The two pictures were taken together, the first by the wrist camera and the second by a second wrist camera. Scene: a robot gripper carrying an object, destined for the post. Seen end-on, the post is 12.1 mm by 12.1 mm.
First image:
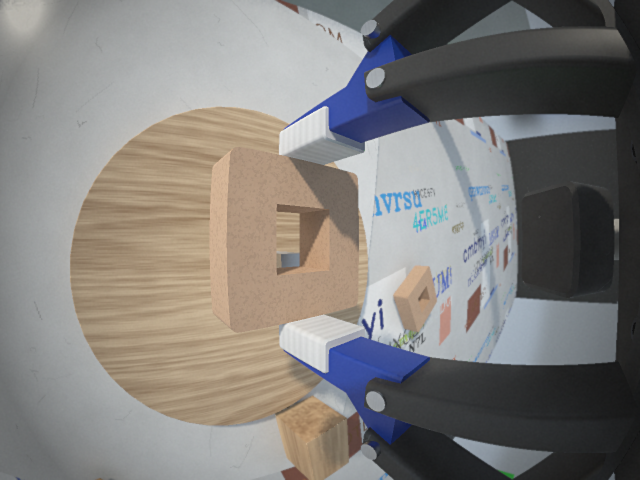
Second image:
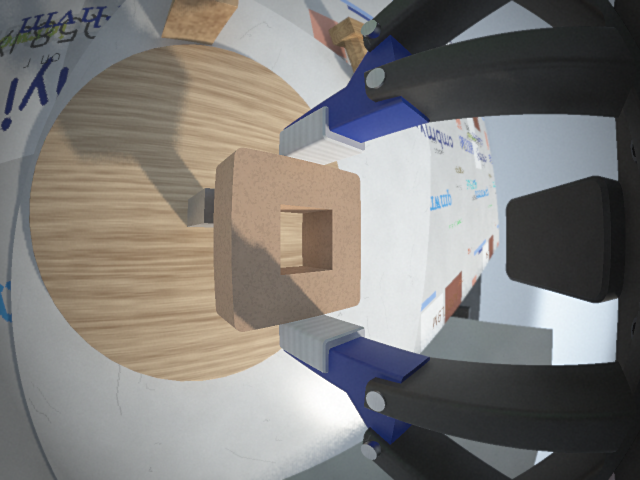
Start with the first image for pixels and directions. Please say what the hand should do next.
Move the object 9.8 mm toward the bottom of the picture and 17.2 mm away from the viewer. Then guide it straight on.
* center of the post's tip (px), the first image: (293, 268)
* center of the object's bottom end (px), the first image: (276, 239)
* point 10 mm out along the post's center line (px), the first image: (308, 270)
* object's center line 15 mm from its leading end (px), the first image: (303, 239)
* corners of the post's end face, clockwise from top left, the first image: (281, 253), (305, 253), (305, 281), (281, 284)
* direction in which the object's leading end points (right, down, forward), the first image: [-0.65, 0.00, 0.76]
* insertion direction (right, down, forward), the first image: [-0.63, 0.00, 0.78]
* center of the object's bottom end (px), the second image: (279, 239)
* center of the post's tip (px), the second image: (220, 206)
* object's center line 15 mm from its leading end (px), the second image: (307, 239)
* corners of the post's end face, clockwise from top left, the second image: (205, 187), (236, 190), (235, 224), (203, 223)
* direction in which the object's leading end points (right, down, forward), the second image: [-0.65, 0.00, 0.76]
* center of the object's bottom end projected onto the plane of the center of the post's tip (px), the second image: (259, 239)
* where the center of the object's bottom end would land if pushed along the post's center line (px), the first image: (258, 239)
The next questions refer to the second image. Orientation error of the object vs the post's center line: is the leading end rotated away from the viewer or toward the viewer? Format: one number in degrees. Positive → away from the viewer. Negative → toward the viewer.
1
